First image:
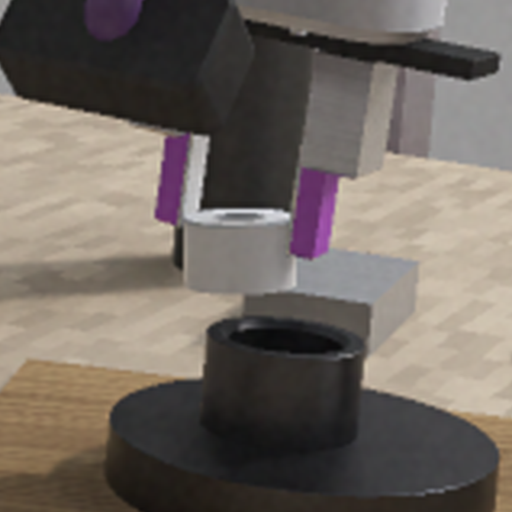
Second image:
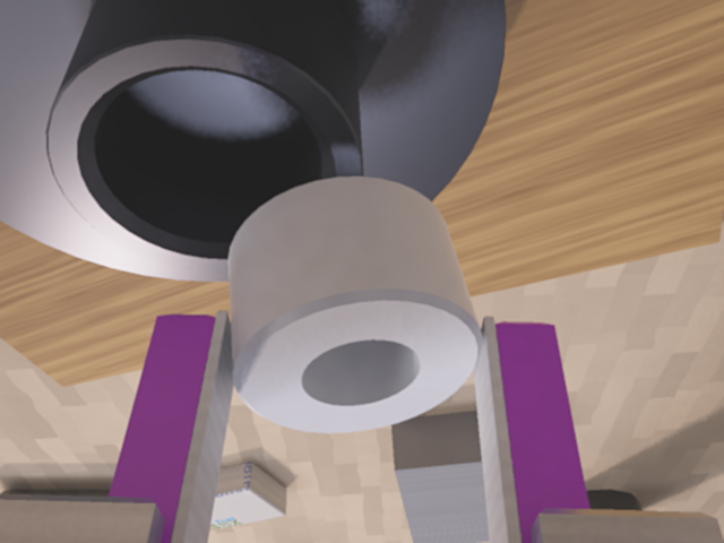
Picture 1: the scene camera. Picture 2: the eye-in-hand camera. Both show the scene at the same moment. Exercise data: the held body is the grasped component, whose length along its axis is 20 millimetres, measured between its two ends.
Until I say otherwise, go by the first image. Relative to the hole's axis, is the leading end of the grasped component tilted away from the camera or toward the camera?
toward

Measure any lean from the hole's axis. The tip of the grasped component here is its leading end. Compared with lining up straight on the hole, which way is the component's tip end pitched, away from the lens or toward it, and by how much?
Toward the lens, 3°

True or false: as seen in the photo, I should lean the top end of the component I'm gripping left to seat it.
False

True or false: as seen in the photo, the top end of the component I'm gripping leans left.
True

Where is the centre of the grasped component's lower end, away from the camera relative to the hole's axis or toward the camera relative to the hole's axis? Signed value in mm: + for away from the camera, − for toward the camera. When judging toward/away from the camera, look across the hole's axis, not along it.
15

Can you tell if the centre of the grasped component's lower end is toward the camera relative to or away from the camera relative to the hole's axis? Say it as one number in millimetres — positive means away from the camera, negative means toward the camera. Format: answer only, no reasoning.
15
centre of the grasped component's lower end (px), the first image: x=240, y=284
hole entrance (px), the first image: x=286, y=336
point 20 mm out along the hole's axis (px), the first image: x=292, y=268
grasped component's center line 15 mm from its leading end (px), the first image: x=239, y=233
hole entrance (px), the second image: x=209, y=176
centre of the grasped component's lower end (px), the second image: x=340, y=260
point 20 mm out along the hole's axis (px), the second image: x=194, y=279
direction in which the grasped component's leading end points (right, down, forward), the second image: [-0.15, -0.75, 0.64]
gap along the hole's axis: 10 mm
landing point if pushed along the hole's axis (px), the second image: x=339, y=211
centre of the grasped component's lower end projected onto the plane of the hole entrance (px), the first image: x=237, y=318

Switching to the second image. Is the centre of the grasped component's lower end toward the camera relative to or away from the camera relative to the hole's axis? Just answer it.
away

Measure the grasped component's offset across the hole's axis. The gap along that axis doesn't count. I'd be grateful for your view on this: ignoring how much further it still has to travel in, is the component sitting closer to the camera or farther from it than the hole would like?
farther

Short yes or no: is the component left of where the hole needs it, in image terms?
No

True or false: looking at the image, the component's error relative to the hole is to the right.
True
